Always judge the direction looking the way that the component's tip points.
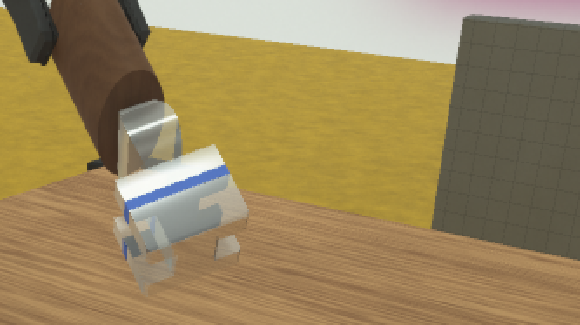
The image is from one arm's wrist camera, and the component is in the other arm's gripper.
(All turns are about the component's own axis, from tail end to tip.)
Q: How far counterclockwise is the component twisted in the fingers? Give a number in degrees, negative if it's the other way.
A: -22

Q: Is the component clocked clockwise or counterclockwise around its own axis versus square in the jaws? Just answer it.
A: clockwise
